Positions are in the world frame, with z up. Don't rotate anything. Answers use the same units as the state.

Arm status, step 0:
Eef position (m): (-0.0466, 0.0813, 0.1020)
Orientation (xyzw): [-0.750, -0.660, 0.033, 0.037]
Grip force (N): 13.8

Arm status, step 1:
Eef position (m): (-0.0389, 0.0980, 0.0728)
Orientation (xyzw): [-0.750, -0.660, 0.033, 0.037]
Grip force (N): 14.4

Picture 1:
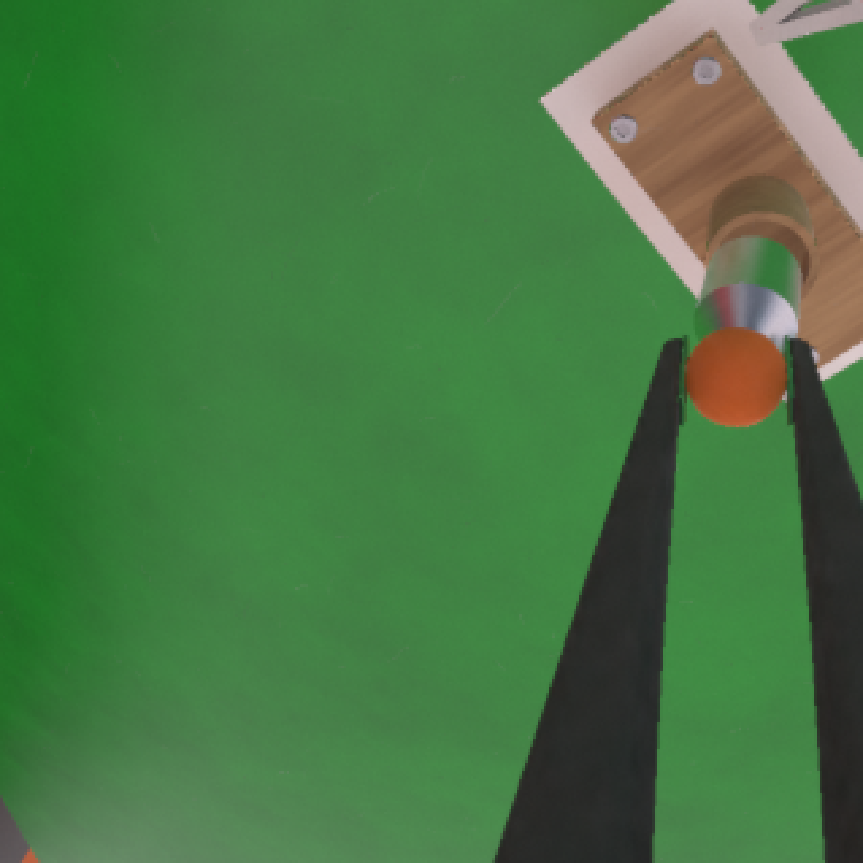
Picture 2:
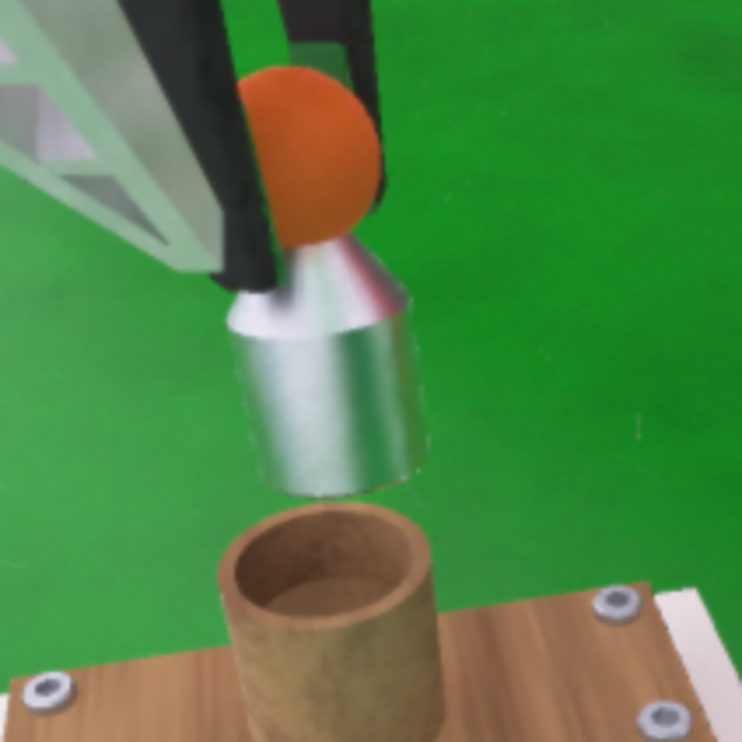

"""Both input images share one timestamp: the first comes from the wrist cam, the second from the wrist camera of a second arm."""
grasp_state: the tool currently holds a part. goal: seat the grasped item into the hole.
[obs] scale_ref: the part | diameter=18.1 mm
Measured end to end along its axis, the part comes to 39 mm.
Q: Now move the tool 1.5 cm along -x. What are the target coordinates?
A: (-0.0539, 0.0980, 0.0728)
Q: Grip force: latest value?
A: 14.4 N
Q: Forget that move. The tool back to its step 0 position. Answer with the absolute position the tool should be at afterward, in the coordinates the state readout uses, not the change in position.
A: (-0.0466, 0.0813, 0.1020)
